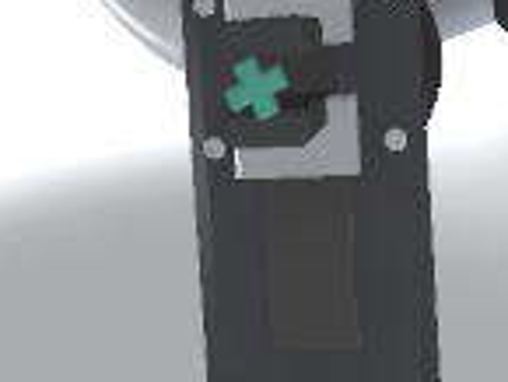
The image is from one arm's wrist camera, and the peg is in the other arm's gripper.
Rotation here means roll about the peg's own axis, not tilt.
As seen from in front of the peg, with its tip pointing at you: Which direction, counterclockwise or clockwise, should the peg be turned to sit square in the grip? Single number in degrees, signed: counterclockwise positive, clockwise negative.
-22.8

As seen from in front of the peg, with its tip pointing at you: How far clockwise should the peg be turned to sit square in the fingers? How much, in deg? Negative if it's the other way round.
22.8

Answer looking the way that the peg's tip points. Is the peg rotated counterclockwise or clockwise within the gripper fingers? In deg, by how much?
clockwise, 22.8 degrees
